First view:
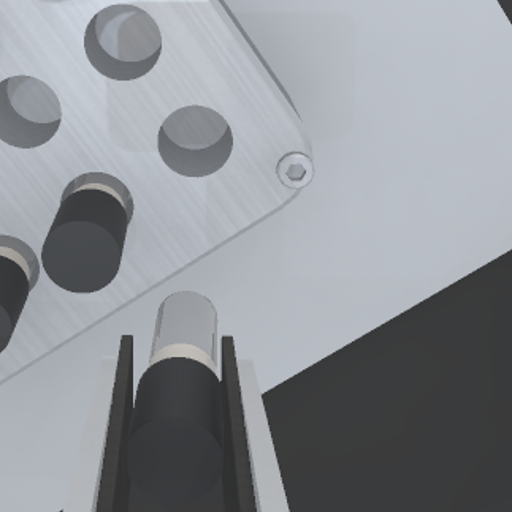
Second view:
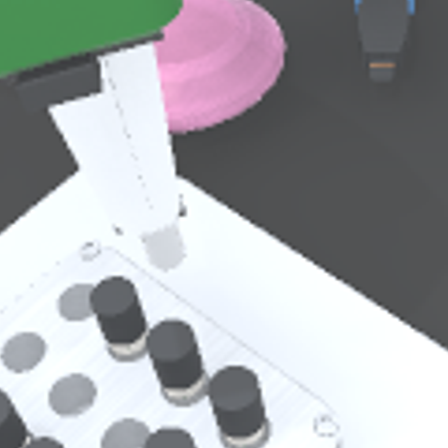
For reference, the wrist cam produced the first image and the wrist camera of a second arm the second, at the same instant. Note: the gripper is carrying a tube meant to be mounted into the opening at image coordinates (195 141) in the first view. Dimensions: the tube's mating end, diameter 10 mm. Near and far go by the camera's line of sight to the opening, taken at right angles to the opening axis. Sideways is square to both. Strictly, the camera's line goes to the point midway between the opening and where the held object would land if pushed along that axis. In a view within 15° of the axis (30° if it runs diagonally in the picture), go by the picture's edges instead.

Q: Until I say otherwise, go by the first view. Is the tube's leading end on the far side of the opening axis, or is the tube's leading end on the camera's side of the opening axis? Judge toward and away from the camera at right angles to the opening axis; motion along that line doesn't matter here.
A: far side
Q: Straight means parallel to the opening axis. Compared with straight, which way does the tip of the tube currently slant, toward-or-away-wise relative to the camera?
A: Away from the camera
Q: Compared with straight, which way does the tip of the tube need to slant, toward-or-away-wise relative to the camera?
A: Toward the camera
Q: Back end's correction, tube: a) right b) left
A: a
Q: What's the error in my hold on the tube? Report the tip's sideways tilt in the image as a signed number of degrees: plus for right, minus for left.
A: 2°
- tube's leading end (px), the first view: [187, 315]
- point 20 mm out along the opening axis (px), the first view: [195, 182]
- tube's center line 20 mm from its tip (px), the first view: [180, 384]
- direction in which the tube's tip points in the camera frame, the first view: [0.07, -0.24, 0.97]
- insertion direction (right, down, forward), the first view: [0.03, -0.26, 0.96]
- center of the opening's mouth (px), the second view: [79, 301]
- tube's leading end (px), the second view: [167, 256]
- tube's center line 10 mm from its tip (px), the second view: [159, 232]
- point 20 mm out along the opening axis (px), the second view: [60, 255]
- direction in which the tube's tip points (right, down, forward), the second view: [0.00, 0.53, 0.85]
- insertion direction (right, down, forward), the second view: [-0.01, 0.57, 0.82]
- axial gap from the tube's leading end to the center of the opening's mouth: 11.3 mm
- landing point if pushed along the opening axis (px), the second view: [174, 282]
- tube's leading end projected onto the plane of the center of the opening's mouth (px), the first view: [187, 283]
